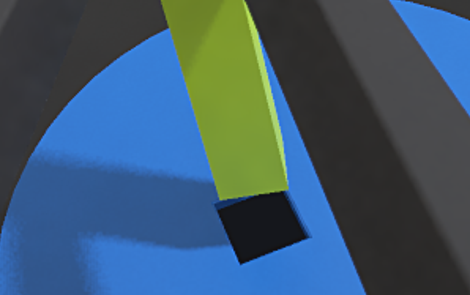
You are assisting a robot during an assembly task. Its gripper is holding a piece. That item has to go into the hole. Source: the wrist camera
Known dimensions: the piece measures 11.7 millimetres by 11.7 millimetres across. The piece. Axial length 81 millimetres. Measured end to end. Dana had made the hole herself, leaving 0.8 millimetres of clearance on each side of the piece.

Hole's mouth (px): (260, 219)
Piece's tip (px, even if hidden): (252, 171)
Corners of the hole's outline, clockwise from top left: (213, 202), (279, 177), (309, 236), (239, 263)
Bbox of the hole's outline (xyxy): [213, 177, 309, 263]
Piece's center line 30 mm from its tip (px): (217, 38)
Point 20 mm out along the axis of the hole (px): (250, 149)
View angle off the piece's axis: 43°
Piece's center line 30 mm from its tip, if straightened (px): (235, 50)
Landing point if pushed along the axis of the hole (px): (259, 218)

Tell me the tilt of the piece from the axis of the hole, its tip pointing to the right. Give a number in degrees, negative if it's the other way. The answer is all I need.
+5

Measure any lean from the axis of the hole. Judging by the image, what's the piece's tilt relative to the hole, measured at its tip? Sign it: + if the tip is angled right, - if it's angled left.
5°

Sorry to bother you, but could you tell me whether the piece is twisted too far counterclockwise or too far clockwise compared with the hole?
Clockwise

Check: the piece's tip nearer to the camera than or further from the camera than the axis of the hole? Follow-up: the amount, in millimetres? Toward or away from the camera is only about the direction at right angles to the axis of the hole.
Further, 0.2 mm

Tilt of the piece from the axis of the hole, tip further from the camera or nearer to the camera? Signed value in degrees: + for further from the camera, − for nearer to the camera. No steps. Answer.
-6

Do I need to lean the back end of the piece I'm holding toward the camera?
Yes.
